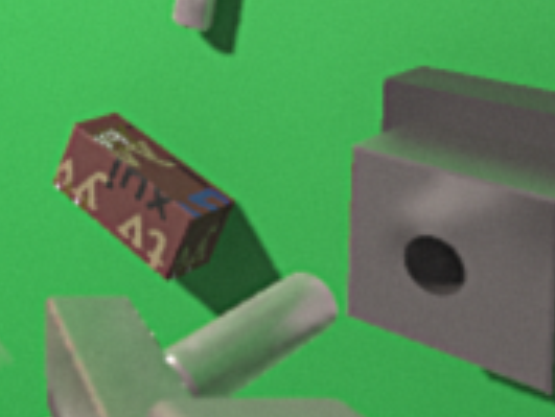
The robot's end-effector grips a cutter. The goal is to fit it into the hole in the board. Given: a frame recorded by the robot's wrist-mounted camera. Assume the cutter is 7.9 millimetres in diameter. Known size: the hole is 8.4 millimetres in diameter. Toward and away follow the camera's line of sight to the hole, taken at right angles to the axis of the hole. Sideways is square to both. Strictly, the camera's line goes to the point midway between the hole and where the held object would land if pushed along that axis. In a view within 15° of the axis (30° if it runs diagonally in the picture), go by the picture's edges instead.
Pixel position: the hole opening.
(434, 265)

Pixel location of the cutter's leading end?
(311, 300)

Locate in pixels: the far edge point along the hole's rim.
(411, 278)

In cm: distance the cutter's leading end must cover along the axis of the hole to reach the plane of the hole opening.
1.62 cm

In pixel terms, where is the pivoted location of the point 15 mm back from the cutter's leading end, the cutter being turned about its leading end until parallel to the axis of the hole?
(256, 332)

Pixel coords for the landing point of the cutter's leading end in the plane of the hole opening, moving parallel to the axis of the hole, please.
(363, 269)

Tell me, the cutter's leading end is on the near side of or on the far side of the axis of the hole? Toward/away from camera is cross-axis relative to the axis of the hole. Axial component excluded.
far side

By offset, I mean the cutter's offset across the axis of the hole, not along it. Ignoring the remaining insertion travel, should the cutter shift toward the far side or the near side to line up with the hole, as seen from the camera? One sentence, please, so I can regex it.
It should shift toward the near side.
